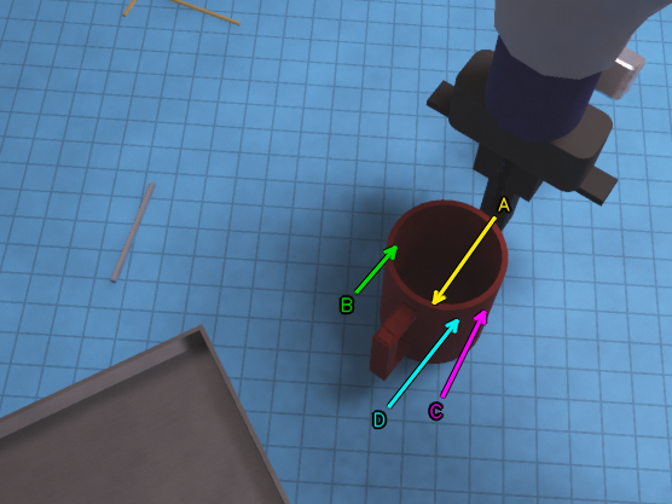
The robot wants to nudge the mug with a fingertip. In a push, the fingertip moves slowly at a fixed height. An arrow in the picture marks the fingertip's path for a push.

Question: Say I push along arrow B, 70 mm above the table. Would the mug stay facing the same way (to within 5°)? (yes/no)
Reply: no
